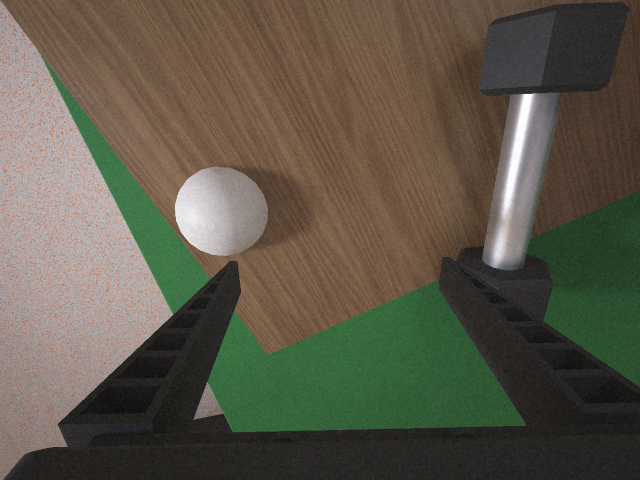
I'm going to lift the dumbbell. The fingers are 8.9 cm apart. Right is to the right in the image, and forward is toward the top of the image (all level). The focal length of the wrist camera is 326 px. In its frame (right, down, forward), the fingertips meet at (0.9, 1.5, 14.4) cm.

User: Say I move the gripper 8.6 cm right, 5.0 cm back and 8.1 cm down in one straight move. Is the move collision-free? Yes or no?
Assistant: No

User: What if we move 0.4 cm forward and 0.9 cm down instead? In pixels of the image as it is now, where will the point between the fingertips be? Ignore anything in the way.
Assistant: (338, 257)

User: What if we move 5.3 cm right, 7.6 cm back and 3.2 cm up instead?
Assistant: (460, 462)

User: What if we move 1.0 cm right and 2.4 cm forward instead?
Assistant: (365, 223)

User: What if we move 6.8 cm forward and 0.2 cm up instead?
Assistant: (344, 110)

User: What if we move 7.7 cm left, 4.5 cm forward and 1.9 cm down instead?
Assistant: (164, 164)

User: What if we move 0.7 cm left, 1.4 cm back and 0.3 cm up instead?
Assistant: (324, 305)

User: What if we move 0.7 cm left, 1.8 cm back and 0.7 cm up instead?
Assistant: (325, 319)

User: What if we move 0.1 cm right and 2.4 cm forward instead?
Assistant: (344, 222)
